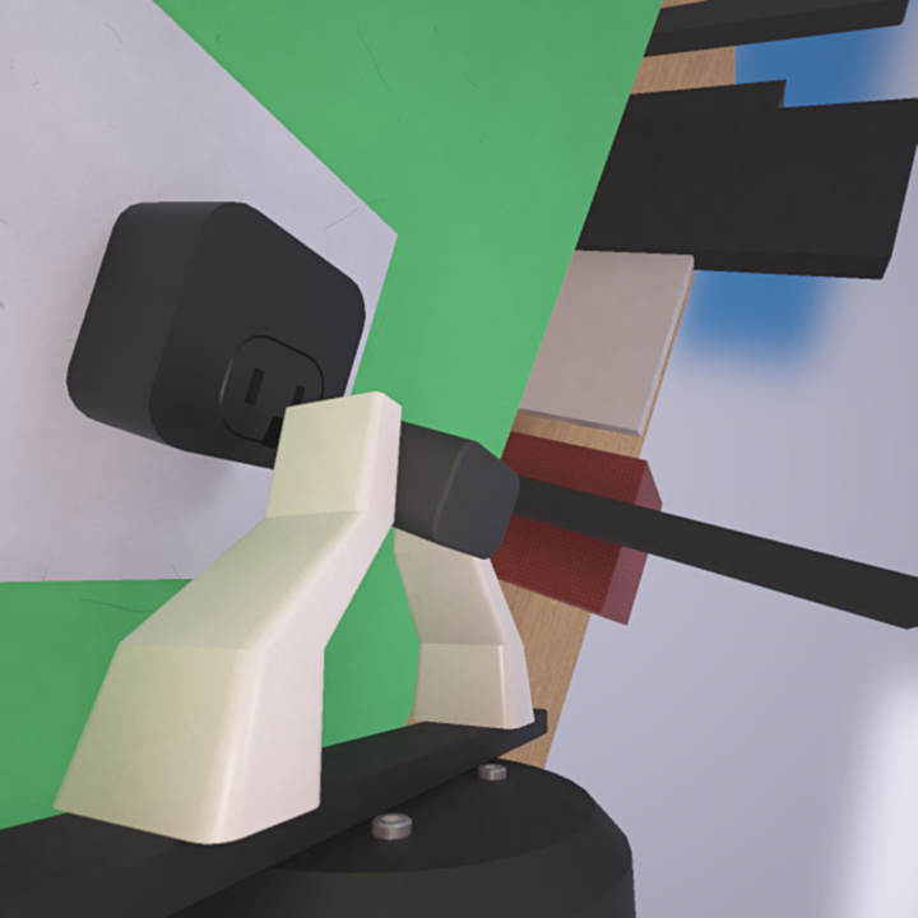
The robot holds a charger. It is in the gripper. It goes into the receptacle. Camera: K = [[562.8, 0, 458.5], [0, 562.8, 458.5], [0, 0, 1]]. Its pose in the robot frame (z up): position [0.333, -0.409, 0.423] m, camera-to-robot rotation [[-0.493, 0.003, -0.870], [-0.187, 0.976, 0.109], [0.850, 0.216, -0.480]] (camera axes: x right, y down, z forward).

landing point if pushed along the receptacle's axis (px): (261, 432)
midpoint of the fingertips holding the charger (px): (399, 442)

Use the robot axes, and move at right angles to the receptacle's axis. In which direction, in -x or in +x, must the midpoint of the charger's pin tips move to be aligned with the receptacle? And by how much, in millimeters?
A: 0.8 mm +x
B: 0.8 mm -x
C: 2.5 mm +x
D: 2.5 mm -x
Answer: D
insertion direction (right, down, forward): [-0.85, -0.22, 0.48]

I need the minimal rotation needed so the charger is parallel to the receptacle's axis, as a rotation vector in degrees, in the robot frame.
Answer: [2, 0, 0]

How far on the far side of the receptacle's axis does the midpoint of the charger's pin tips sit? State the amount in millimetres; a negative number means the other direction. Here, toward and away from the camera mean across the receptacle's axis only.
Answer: -1.3

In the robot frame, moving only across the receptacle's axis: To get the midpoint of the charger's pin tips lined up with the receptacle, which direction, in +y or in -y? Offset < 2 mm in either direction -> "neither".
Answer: -y
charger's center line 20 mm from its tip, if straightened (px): (361, 461)
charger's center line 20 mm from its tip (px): (361, 464)

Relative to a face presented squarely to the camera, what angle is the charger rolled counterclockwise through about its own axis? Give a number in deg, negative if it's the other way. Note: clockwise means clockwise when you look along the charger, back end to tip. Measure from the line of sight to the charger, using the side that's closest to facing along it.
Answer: -4
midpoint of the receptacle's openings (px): (276, 394)

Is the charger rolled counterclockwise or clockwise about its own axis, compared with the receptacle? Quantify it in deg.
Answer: 7 deg clockwise
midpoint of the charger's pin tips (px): (289, 440)

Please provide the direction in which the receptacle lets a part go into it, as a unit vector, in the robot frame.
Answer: [0.00, 0.00, -1.00]
